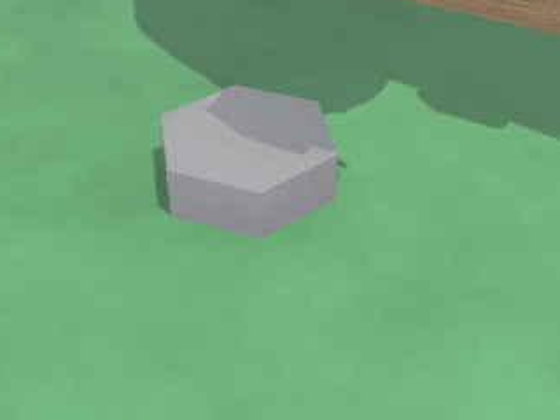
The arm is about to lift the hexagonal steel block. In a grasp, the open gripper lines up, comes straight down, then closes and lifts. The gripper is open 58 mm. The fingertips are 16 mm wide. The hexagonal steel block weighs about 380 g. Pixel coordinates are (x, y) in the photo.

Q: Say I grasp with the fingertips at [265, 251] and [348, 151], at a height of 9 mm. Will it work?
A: No.
